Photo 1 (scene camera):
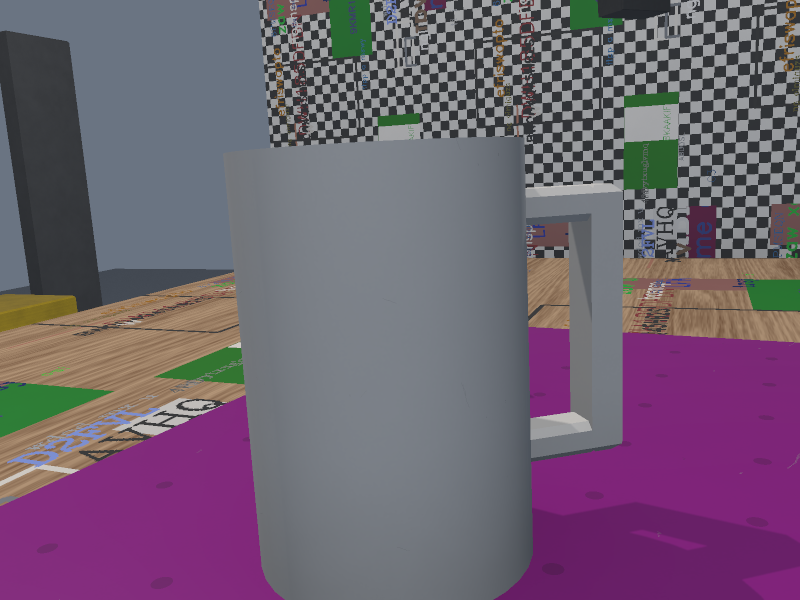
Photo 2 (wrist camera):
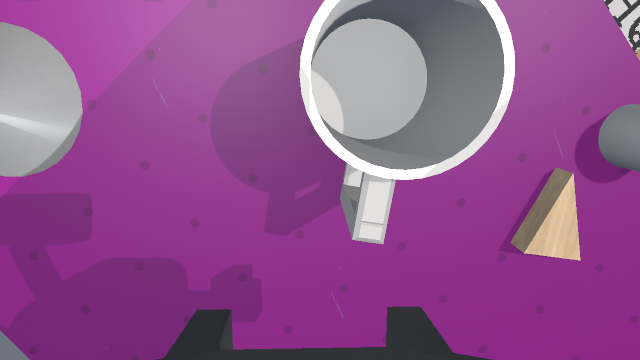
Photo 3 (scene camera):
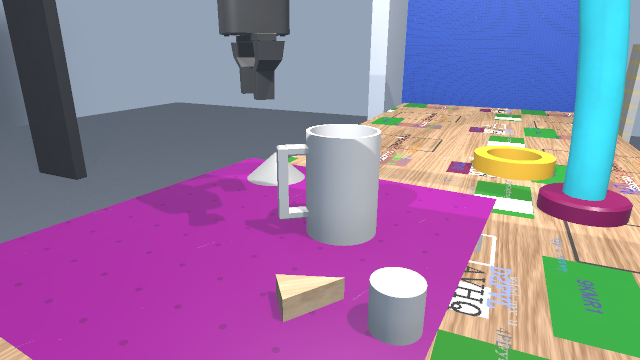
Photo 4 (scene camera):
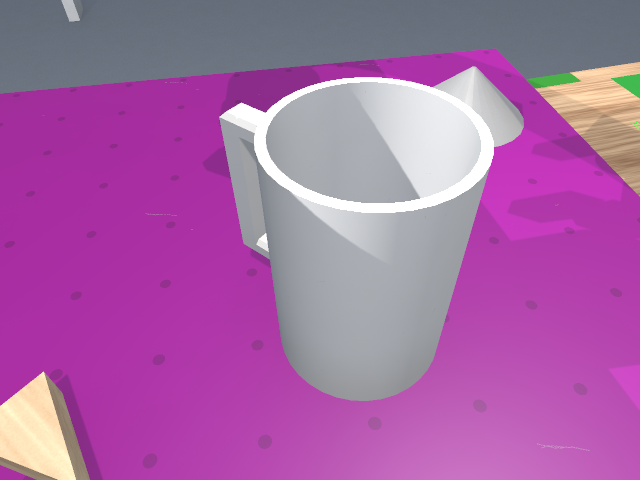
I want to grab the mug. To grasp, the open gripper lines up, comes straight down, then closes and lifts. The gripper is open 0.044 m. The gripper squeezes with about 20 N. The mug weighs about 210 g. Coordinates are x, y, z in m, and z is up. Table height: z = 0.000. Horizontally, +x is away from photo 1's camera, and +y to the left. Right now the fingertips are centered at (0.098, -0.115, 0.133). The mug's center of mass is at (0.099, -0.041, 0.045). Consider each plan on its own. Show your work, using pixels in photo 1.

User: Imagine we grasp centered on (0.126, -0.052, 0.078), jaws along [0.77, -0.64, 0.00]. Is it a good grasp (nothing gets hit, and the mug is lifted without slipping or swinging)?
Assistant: Open fingertips: (391, 241) and (485, 225)
Their height above the table: 0.078 m
Way in: clear.
The fingers overlap it by 0.024 m from their tips.
Width at the pads: 0.005 m
Once gripped, the pads press on it head-on.
Weight: about 210 g
Center of mass: (412, 373), 0.029 m horizontally from the middle of where it's gripped
The pads can hold that.
Answer: Yes.

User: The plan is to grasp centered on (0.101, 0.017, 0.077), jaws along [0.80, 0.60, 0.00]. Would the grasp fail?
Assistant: Open fingertips: (142, 254) and (205, 266)
Their height above the table: 0.077 m
Way in: a finger hits the mug at (228, 155).
Answer: Yes

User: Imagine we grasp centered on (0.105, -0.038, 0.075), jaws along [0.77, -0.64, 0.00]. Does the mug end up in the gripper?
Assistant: Open fingertips: (333, 266) and (445, 244)
Their height above the table: 0.075 m
Way in: a finger hits the mug at (434, 146).
Answer: No.

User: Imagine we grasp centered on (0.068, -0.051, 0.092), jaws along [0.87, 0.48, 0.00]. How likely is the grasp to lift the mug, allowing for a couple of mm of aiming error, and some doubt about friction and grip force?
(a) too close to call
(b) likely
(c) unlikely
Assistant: Open fingertips: (400, 188) and (523, 188)
Their height above the table: 0.092 m
Way in: clear.
The fingers overlap it by 0.010 m from their tips.
Width at the pads: 0.004 m
Once gripped, the pads press on it head-on.
Weight: about 210 g
Center of mass: (412, 373), 0.032 m horizontally from the middle of where it's gripped
The pads can hold that.
Answer: b

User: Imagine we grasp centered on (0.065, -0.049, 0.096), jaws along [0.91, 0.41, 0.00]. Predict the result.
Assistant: Open fingertips: (394, 170) and (501, 166)
Their height above the table: 0.096 m
Way in: clear.
The fingers overlap it by 0.006 m from their tips.
Width at the pads: 0.004 m
Once gripped, the pads press on it about 5° from head-on.
Weight: about 210 g
Center of mass: (412, 373), 0.033 m horizontally from the middle of where it's gripped
The pads can hold that.
Answer: It's held firmly, and lifts cleanly.
